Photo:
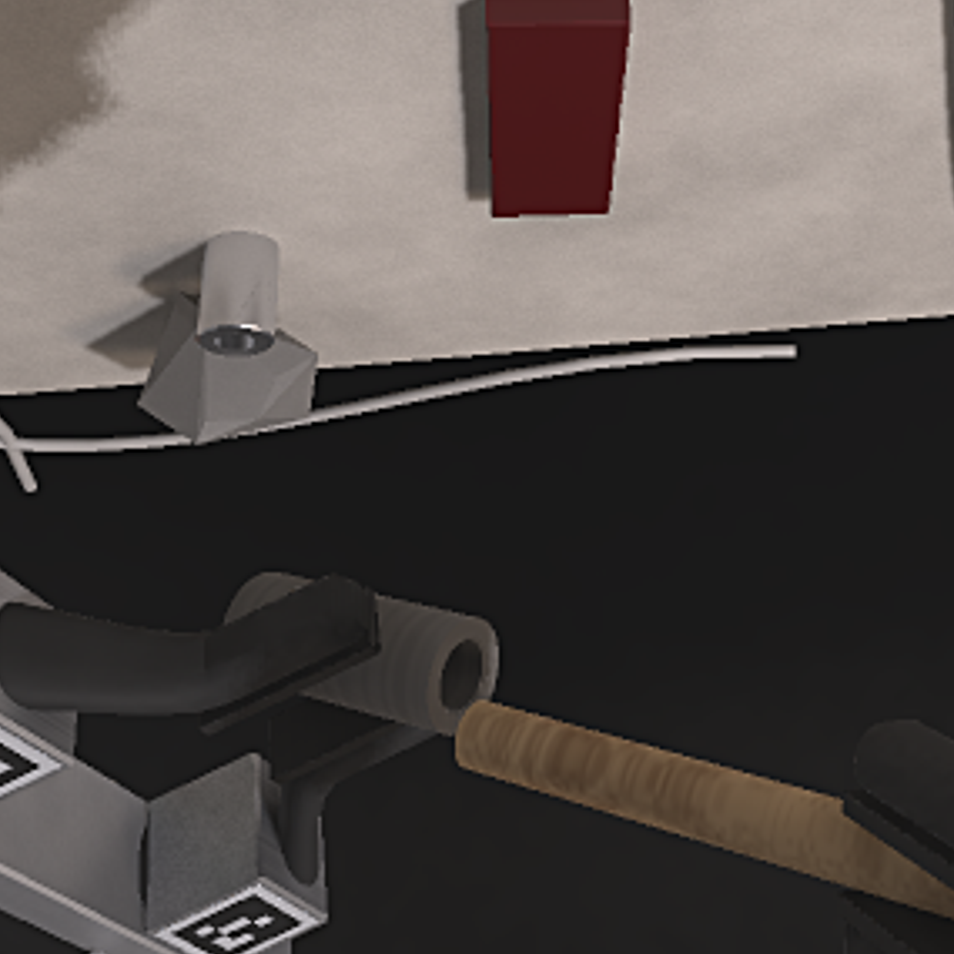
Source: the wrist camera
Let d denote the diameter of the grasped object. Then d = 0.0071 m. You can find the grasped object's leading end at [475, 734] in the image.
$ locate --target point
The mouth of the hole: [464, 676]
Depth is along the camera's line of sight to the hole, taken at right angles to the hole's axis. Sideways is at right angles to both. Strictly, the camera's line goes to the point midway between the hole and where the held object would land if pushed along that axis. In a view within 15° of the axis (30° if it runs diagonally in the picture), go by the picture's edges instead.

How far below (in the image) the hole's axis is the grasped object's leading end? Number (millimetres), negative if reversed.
+6
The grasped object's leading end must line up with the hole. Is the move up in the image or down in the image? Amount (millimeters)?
up, 6 mm
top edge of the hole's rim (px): [474, 640]
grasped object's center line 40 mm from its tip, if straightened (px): [807, 826]
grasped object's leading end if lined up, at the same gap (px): [528, 692]
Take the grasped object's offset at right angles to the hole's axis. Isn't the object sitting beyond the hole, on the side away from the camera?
No
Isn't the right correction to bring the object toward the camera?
No
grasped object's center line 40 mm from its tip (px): [807, 831]
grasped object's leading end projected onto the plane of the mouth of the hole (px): [408, 715]
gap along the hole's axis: 9 mm
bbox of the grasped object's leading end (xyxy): [454, 700, 494, 768]
